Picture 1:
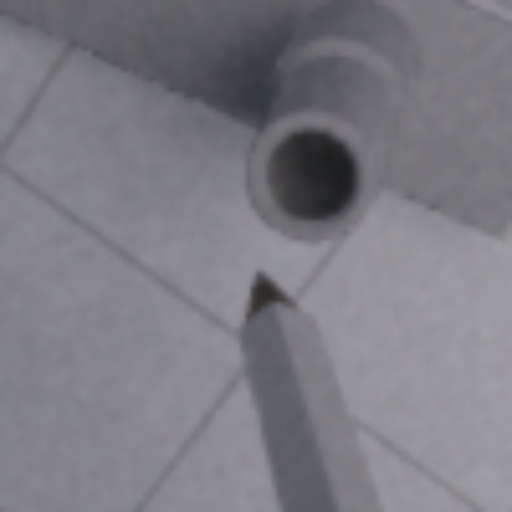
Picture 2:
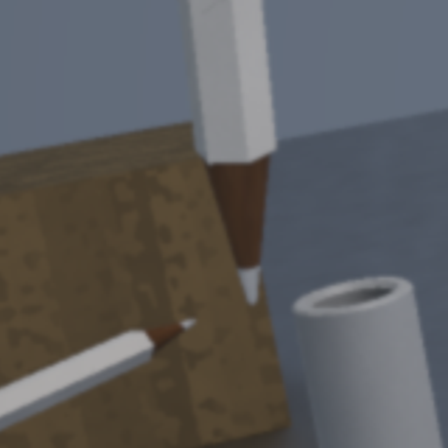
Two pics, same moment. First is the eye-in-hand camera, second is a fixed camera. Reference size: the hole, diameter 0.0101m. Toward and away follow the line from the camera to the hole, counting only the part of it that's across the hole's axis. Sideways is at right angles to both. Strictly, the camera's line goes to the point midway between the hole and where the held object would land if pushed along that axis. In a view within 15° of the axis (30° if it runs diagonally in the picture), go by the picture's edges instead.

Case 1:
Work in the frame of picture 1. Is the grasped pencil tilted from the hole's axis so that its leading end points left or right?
left
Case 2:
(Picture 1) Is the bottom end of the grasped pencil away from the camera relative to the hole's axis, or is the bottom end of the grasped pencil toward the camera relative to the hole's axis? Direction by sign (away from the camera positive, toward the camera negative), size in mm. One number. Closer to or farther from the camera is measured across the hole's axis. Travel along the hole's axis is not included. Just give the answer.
11.9
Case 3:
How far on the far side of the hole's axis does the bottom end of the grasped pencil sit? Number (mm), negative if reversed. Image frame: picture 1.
11.9
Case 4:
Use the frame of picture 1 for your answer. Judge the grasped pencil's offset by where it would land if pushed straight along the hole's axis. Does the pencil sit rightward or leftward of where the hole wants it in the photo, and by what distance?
Leftward, 1.3 mm
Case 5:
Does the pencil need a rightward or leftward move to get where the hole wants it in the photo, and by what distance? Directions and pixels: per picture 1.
Rightward, 1.3 mm
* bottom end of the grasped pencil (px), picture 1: (259, 274)
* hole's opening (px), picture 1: (310, 178)
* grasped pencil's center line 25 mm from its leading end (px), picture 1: (285, 359)
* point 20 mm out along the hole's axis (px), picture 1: (291, 225)
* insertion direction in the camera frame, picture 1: [0.05, -0.46, 0.89]
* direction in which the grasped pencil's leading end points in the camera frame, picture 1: [-0.17, -0.52, 0.84]
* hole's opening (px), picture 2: (352, 294)
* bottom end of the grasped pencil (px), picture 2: (252, 302)
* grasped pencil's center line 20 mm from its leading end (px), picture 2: (236, 152)
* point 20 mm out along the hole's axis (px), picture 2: (322, 140)
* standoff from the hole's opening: 2.0 mm
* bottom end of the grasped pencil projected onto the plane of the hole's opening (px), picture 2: (255, 317)
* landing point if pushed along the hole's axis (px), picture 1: (261, 268)
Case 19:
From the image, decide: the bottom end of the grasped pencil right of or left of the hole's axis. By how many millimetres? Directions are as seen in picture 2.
11.7 mm left
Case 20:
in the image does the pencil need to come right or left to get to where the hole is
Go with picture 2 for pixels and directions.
right
